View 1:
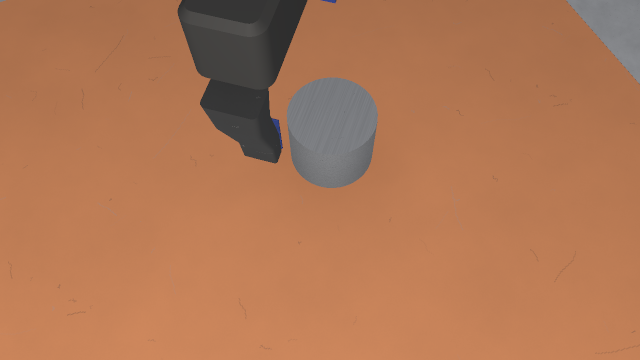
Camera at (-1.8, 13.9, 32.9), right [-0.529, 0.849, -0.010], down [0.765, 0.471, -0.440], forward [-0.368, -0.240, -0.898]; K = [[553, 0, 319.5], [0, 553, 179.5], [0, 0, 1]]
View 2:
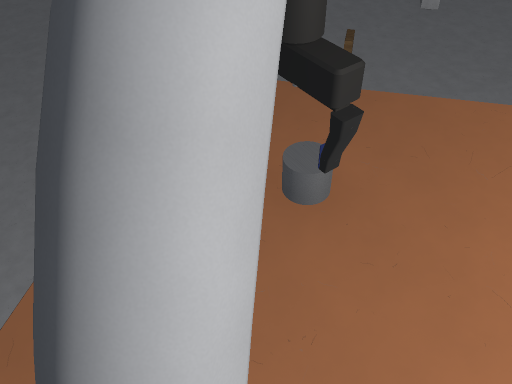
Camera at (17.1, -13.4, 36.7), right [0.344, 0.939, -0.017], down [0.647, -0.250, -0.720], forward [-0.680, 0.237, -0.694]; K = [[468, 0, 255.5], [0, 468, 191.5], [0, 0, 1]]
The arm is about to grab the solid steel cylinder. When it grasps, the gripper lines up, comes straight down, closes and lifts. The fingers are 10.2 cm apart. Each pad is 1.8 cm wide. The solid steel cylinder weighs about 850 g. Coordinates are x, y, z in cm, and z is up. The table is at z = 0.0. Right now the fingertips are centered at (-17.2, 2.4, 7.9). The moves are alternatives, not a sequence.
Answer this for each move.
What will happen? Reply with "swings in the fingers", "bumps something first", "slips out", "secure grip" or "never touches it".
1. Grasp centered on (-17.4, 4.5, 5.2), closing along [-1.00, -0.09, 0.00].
never touches it
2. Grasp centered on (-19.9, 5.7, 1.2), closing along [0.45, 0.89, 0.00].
slips out
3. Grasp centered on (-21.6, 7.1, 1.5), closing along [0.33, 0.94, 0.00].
never touches it
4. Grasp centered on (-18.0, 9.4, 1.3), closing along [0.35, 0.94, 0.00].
bumps something first
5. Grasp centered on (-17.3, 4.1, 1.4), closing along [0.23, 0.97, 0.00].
secure grip
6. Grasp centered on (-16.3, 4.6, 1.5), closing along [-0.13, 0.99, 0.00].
secure grip
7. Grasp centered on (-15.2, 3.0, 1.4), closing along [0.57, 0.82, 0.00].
slips out
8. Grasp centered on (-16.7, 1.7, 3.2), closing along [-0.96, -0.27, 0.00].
slips out
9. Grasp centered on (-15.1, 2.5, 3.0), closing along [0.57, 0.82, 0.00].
slips out
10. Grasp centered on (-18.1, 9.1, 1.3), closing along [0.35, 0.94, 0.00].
bumps something first
